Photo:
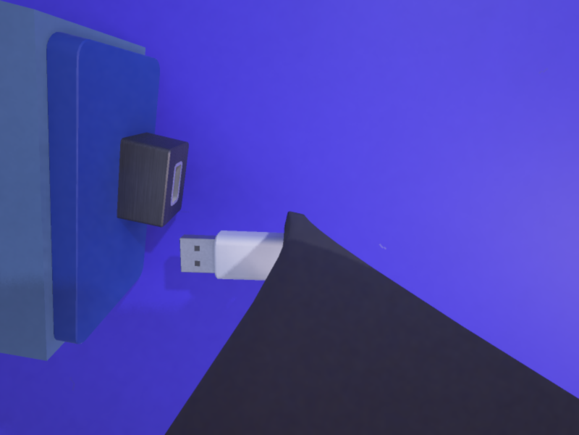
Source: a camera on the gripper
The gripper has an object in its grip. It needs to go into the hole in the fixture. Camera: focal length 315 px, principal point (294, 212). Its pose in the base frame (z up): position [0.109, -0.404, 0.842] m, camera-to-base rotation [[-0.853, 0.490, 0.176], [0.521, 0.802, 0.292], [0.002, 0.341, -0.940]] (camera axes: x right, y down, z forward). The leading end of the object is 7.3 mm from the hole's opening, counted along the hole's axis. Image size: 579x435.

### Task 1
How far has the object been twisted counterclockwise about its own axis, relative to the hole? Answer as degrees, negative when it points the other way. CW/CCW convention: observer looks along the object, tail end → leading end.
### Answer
-7
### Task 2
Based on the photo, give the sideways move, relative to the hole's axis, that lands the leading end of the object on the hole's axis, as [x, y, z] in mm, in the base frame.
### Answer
[-14.6, -14.6, -8.9]
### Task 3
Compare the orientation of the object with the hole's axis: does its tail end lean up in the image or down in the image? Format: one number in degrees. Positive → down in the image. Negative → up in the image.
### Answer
-10
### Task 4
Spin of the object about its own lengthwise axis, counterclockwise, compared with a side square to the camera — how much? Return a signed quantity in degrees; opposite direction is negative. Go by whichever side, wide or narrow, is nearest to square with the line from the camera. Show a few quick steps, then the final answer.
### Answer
Across its leading end, its midline runs from (181, 235) to (182, 269)
Square to the camera, that would run from (183, 235) to (180, 271)
So it's rolled about 21° counterclockwise
Answer: 21
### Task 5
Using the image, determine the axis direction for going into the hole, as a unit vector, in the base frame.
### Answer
[0.71, -0.71, 0.00]
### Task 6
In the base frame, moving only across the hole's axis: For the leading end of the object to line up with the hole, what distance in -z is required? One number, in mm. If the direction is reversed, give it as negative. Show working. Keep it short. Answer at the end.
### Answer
Move down in the image ≈ -22.5 mm, along [0.64, 0.64, 0.42]
Move away from the camera ≈ -0.6 mm, along [0.30, 0.30, -0.91]
z: -22.5 × 0.42 + -0.6 × -0.91 = -8.9 mm
Answer: 8.9
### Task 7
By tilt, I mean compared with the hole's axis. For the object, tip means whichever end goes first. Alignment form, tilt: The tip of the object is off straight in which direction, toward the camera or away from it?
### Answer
The tip is off straight by 5° away from the camera.
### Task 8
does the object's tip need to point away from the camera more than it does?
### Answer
no
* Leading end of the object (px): (182, 253)
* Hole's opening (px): (176, 183)
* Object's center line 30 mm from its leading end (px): (271, 256)
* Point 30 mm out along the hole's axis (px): (262, 203)
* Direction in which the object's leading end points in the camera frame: [-1.00, -0.04, -0.02]
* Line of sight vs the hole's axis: 73°
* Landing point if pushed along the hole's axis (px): (160, 248)
